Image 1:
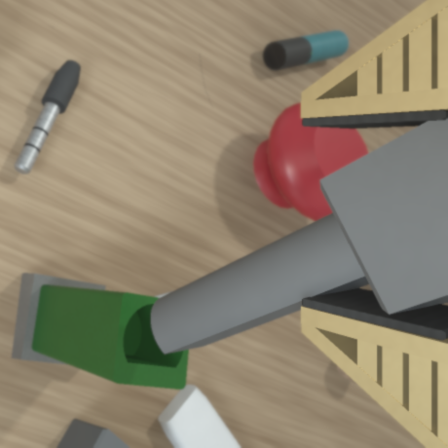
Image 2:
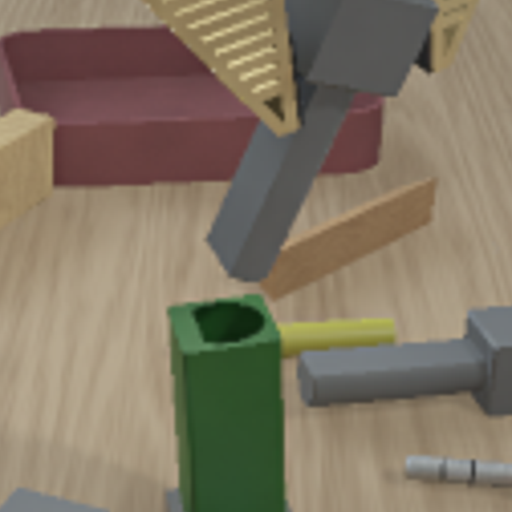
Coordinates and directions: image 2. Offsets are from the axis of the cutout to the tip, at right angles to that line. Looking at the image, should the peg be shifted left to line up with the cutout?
Yes

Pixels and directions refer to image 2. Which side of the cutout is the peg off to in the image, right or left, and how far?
Right, 3.0 mm

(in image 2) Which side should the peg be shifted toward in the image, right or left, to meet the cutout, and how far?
Left, 3.0 mm

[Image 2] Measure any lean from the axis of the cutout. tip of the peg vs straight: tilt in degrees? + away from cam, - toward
+4°

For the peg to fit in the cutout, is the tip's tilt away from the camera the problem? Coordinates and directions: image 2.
Yes

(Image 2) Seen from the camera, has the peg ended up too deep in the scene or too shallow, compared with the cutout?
Too deep

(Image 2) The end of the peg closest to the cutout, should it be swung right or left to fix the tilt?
It should be swung right.

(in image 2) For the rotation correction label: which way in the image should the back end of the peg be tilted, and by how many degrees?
Left, 24°

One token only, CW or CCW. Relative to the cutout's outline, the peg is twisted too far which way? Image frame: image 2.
CCW

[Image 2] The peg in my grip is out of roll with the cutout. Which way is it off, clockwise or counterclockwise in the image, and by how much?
Counterclockwise, by 13°.
